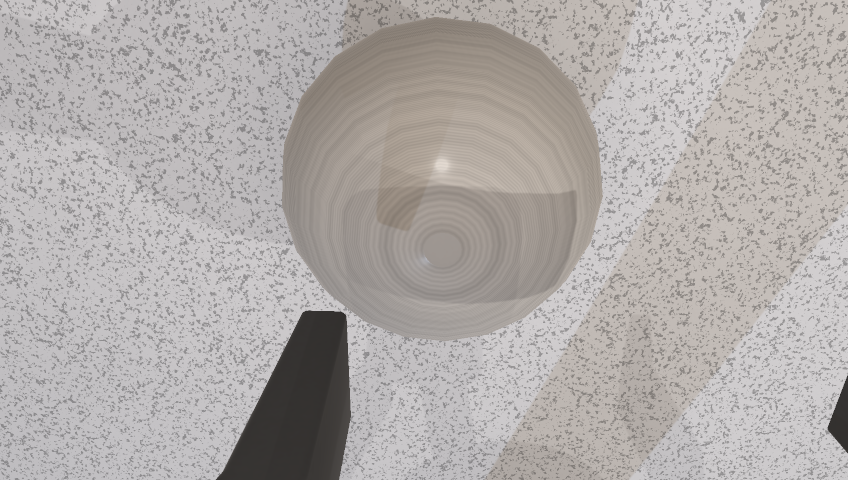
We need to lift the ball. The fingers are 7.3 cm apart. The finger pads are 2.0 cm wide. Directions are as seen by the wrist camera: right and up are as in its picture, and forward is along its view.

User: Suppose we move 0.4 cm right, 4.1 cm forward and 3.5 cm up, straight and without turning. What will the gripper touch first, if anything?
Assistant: The ball

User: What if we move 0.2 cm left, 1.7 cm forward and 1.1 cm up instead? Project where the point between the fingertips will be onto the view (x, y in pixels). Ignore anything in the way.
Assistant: (556, 289)

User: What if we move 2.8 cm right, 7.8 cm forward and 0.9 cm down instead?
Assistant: (615, 344)

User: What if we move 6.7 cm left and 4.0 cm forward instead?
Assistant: (229, 332)

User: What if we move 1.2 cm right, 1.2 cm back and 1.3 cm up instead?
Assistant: (715, 296)

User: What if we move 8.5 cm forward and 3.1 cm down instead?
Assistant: (512, 415)

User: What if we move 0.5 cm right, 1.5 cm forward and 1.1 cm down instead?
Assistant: (598, 421)
